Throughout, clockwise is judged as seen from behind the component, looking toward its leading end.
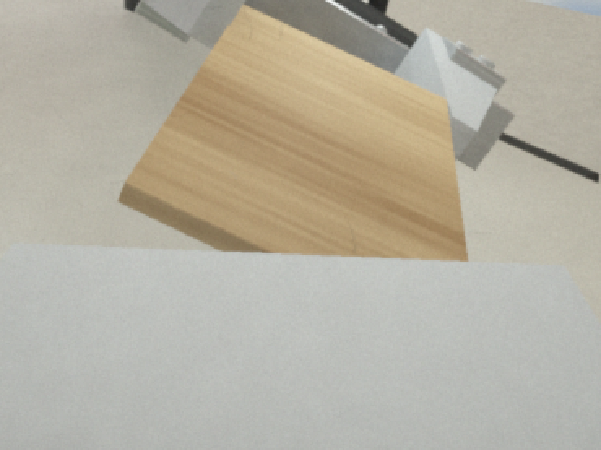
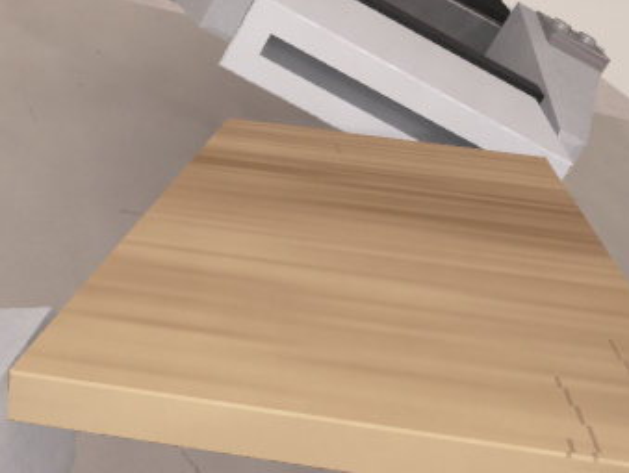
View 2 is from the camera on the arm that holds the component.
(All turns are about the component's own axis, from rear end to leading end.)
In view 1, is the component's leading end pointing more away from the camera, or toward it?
Toward
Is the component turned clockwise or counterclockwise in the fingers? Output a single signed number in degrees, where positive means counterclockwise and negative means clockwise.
-8
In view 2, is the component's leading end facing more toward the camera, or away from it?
Away
